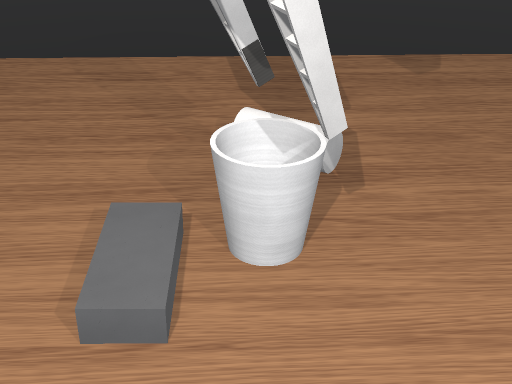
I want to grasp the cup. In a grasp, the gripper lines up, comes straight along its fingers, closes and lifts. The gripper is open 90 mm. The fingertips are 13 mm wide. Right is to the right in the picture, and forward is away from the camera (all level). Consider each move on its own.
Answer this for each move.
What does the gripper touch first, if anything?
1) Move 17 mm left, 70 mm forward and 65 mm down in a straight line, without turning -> The cup
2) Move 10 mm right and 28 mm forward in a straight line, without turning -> Nothing
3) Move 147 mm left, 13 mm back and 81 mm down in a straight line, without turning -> The cup
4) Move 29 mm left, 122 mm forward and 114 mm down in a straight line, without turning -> The cup
